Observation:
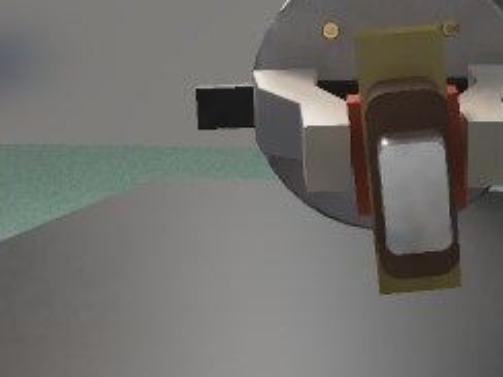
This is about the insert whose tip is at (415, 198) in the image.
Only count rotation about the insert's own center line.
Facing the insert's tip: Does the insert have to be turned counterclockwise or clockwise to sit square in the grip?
Clockwise
